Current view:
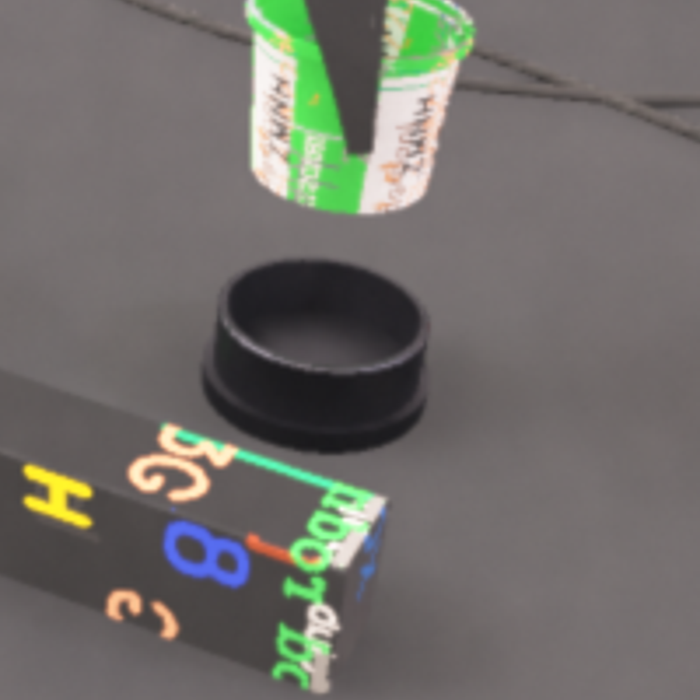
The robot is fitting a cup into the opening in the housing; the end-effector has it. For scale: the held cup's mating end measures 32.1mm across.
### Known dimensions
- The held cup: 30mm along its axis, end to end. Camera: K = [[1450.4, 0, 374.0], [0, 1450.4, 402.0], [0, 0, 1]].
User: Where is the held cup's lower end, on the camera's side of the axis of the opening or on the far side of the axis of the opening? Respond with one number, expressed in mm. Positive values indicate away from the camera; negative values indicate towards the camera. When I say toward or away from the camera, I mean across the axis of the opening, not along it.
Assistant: 0

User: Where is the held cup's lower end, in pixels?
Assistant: (339, 170)

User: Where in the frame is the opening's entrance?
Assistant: (324, 309)

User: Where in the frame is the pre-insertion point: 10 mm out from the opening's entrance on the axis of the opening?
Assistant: (331, 265)

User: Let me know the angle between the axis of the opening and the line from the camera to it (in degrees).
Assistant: 59 degrees

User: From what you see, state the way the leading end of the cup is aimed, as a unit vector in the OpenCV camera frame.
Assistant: [-0.14, 0.81, 0.57]

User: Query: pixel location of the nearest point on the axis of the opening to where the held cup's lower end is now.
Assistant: (344, 170)

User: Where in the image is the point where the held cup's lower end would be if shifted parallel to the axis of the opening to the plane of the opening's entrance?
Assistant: (320, 309)
